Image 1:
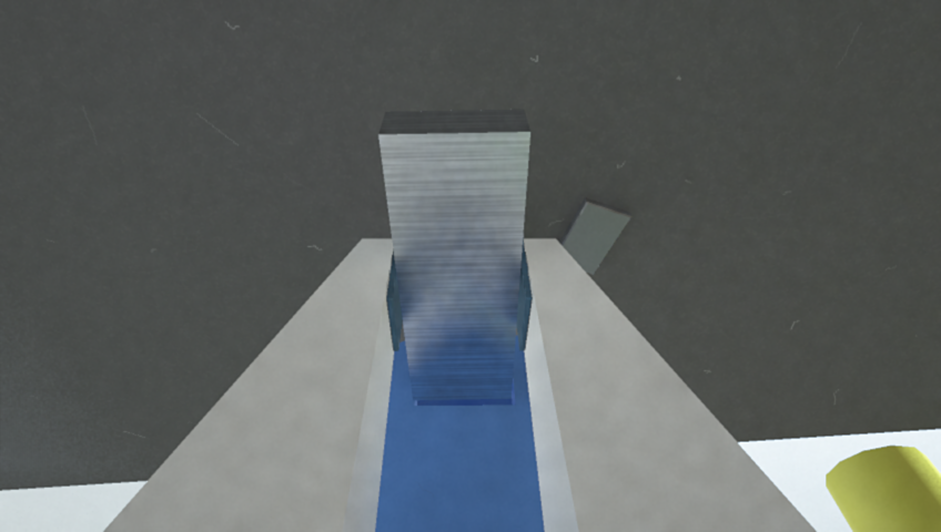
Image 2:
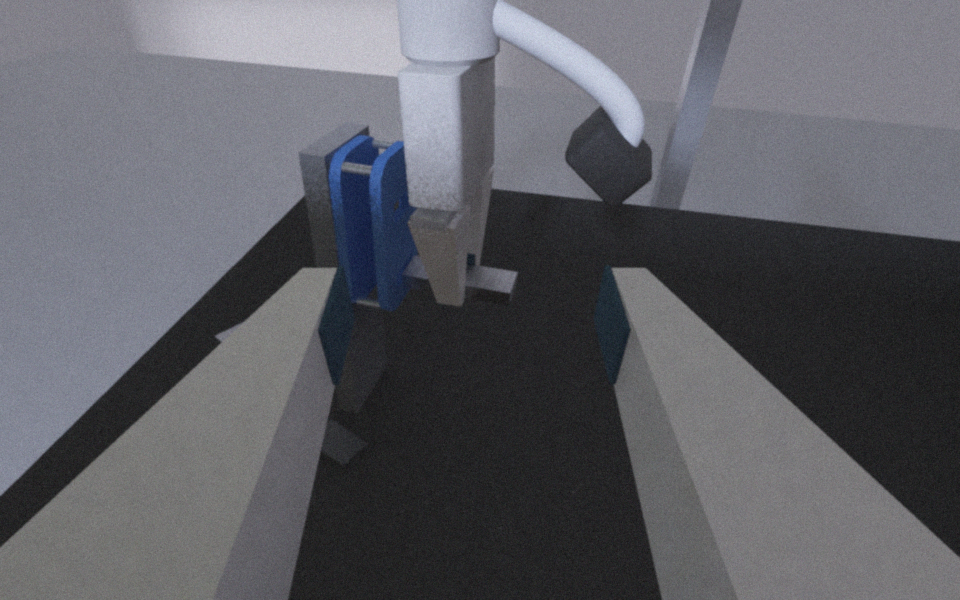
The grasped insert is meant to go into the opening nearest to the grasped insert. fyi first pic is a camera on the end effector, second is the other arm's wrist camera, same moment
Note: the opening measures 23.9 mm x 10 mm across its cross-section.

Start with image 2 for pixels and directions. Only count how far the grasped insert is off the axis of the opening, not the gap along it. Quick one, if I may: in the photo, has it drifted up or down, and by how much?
Up, 1 mm
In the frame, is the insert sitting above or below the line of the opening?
Above
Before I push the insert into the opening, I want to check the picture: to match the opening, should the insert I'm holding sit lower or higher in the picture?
lower
